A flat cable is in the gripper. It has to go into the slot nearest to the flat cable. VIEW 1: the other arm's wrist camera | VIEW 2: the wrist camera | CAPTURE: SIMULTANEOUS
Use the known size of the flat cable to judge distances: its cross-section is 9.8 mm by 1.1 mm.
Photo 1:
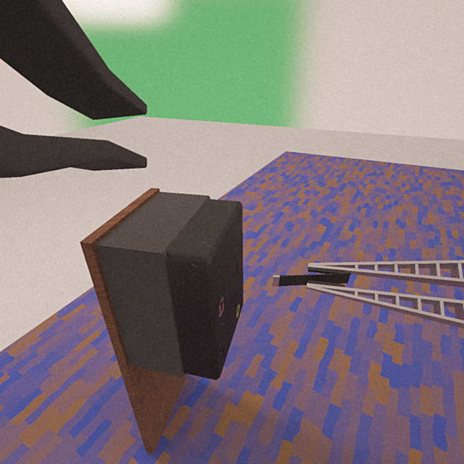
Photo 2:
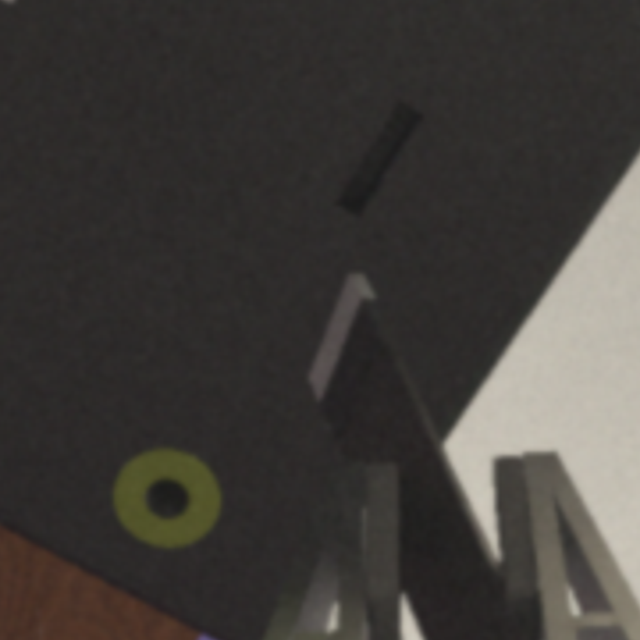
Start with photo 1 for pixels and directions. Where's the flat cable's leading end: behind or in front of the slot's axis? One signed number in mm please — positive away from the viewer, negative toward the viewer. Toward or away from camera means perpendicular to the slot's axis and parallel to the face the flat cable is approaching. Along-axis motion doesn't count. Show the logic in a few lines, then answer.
Photo 1: tip at (272, 281), slot at (237, 268)
Photo 2: tip at (335, 326), slot at (378, 162)
Let g be the gap along the axis, d the offset away from photo 1's camera, and s the offset downward in photo 1
s ≈ 5.2 mm
In photo 1 it looks 24.4 mm out along the axis: 0.98 g + 0.2 d = 24.4
In photo 2 it looks 13.0 mm out along the axis: 0.29 g + 0.88 d + 0.37 s = 13.0
Solving: g = 23.9 mm, d = 4.7 mm
=> 4.7
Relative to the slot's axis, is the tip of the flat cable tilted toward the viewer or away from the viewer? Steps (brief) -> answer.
If it were straight, the flat cable would be seen about 85° from end-on
It's seen about 99° from end-on
Its rear end leans 99 - 85 = 14° away from the viewer, so its tip points toward the viewer
=> Toward
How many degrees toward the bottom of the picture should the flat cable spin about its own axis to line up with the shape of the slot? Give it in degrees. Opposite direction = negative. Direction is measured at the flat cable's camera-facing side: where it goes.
-11
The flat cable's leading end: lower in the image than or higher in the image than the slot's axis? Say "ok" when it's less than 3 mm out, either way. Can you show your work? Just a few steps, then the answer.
Tip at (272, 281), slot at (237, 268)
Gap along the axis ≈ 23.9 mm
Pushed straight in, it lands at (237, 276)
Its miss has a component of 7.8 px toward the bottom of the picture
Scale that way ≈ 1.51 px/mm
Offset = 7.8 / 1.51 = 5.2 mm
=> Lower
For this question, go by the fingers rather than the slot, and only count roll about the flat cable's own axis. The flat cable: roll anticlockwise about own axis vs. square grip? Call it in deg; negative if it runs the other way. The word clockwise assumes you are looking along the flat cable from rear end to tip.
-25
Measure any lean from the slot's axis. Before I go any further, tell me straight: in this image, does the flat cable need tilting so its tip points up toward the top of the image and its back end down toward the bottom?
Yes
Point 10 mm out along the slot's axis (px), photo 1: (251, 270)
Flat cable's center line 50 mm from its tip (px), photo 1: (348, 278)
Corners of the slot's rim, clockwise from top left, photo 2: (400, 105), (419, 116), (356, 217), (337, 206)
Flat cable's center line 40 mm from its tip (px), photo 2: (463, 611)
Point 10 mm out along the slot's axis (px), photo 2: (376, 197)
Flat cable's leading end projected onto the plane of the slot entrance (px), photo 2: (342, 230)
